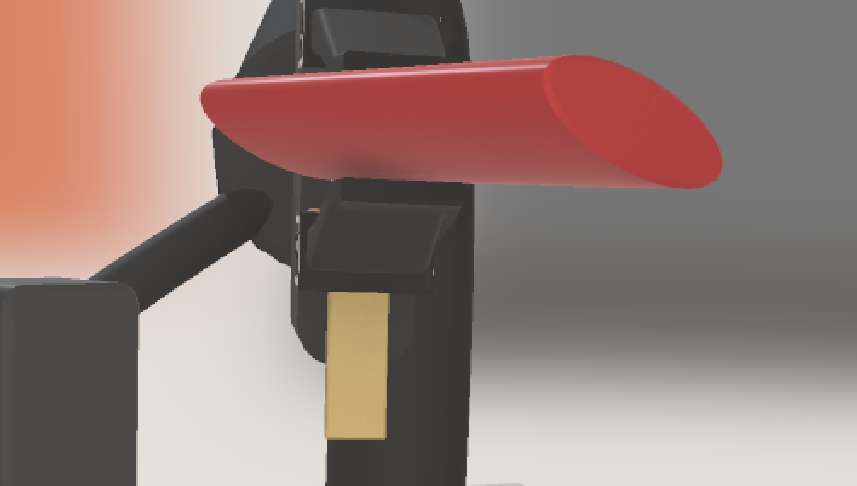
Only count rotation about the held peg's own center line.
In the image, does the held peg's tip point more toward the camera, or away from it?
toward
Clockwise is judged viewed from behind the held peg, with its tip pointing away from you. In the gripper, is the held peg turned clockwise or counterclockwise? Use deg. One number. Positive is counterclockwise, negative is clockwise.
17
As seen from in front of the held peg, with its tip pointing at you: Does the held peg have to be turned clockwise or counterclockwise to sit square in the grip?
counterclockwise
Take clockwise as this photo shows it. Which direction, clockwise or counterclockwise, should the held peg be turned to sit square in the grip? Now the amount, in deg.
counterclockwise, 17°
